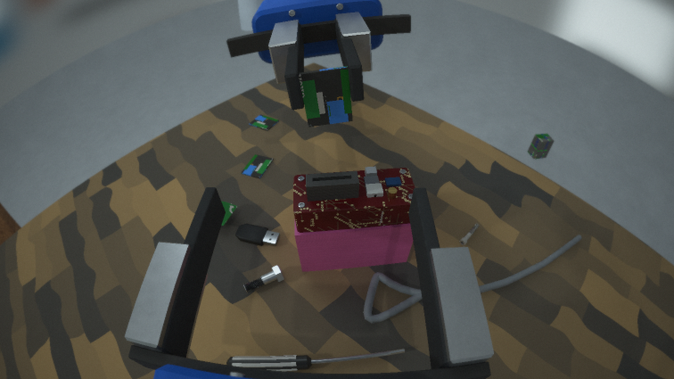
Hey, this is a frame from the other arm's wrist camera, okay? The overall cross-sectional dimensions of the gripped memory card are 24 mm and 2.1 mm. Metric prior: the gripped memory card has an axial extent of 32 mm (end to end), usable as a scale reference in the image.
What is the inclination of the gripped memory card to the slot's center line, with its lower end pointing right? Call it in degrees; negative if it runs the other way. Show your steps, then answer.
Lower end at (330, 123)
30 mm back along its center line: (323, 73)
If it were straight, that would be at (329, 72)
The difference has a component of 5.9 px left
At about 2.06 px/mm, that's 5.9 / 2.06 = 2.9 mm
Its rear end leans asin(2.9 / 30) = 6° that way, so its lower end points right
Final answer: +6
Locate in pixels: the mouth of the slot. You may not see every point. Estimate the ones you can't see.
(332, 178)
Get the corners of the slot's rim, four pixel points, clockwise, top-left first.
(312, 178), (351, 175), (351, 178), (312, 181)
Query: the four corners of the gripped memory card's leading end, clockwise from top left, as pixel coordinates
(308, 125), (352, 119), (352, 121), (308, 127)
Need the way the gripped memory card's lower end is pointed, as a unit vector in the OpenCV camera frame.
[0.08, 0.69, 0.71]
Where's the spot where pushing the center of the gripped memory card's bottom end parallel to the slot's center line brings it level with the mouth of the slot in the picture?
(332, 178)
